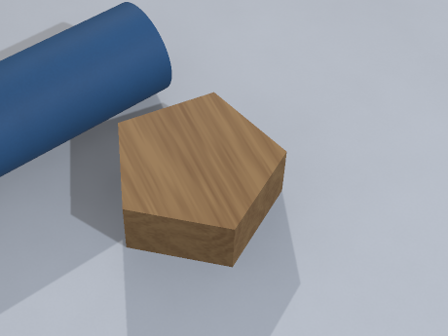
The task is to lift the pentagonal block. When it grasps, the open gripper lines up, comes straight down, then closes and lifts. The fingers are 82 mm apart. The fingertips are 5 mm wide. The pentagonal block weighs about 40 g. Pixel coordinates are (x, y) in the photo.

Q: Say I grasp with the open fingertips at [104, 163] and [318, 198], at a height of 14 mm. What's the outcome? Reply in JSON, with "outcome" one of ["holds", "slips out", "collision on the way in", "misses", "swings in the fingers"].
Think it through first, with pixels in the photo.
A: Way in: clear.
The fingers overlap it by 10 mm from their tips.
Width at the pads: 58 mm
Once gripped, the pads press on it about 20° from head-on.
Weight: about 40 g
Center of mass: [195, 178], 1 mm horizontally from the middle of where it's gripped
The pads can hold that.
Answer: {"outcome": "holds"}
